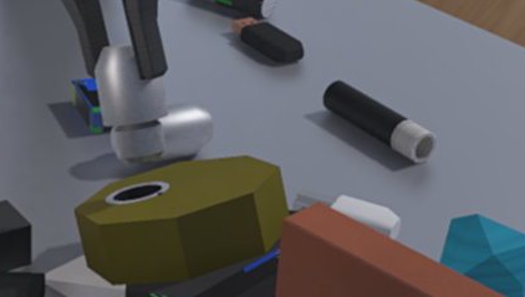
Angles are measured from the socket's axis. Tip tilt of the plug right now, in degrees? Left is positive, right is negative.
+3°

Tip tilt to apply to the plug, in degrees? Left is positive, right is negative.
-3°

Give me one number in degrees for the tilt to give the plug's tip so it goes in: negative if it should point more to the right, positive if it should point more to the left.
-3°

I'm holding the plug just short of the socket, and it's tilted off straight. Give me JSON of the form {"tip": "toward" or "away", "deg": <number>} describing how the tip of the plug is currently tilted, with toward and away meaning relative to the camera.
{"tip": "toward", "deg": 4}

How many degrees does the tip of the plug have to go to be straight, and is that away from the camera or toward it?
4°, away from the camera

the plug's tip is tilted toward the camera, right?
yes

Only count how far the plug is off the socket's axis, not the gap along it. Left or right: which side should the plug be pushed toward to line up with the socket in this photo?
left
